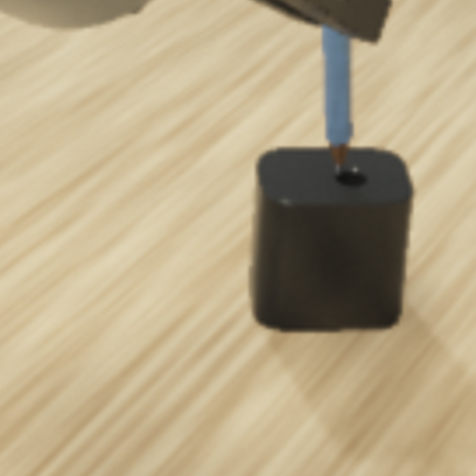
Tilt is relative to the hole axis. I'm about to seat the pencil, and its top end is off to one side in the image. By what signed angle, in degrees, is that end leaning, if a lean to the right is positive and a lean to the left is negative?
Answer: -5°

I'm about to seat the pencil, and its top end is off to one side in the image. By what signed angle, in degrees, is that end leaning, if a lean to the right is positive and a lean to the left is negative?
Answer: -5°

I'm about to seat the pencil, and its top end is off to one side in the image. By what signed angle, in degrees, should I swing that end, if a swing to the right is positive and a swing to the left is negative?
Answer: 5°

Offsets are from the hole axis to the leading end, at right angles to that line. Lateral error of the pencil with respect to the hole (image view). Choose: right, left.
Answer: Left

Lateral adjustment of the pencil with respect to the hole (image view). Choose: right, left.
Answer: Right

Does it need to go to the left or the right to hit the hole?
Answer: right

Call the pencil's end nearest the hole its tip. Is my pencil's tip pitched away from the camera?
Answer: Yes.
